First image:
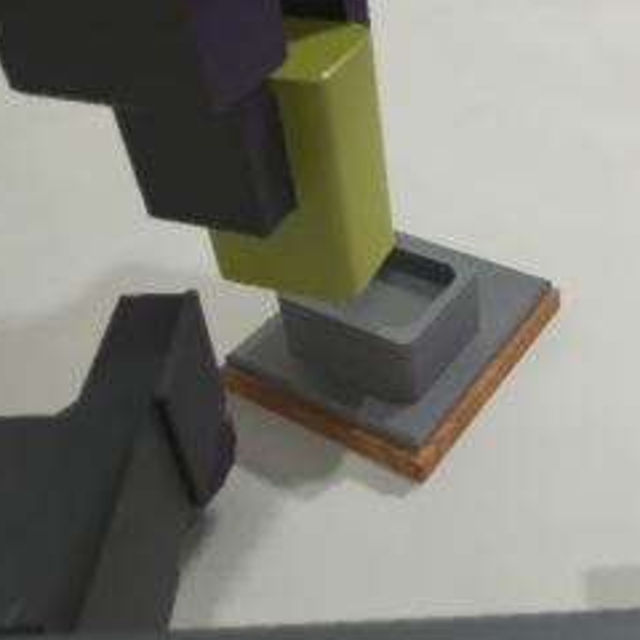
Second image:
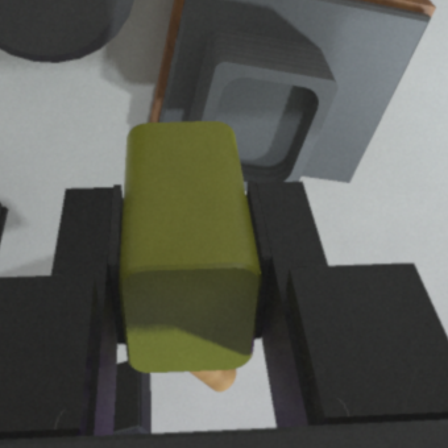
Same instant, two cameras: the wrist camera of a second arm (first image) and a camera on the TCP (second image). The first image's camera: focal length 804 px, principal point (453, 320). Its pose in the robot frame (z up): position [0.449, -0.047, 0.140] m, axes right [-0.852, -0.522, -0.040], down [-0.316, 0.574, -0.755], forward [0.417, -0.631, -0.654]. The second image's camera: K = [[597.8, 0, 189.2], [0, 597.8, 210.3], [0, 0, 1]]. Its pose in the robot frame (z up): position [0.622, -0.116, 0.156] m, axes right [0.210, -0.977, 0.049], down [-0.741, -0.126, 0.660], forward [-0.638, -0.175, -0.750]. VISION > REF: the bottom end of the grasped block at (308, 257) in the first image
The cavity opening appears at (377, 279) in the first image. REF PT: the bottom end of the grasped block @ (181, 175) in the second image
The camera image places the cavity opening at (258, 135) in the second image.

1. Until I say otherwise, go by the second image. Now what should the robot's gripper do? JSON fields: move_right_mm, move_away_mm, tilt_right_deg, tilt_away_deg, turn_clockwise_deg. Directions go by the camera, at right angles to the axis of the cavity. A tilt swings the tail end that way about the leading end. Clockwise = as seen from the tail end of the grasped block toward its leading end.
{"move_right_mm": 19.8, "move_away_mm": 6.6, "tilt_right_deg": 0, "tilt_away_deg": 0, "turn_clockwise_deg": 12}
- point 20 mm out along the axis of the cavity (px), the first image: (368, 204)
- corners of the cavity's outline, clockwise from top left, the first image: (289, 289), (356, 233), (464, 270), (403, 333)
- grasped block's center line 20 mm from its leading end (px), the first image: (290, 166)
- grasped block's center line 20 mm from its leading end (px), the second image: (185, 236)
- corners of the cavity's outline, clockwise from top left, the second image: (226, 73), (325, 90), (285, 187), (198, 175)
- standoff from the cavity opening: 20.1 mm
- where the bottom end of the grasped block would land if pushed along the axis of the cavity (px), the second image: (178, 126)
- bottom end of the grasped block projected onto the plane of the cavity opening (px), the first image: (324, 335)
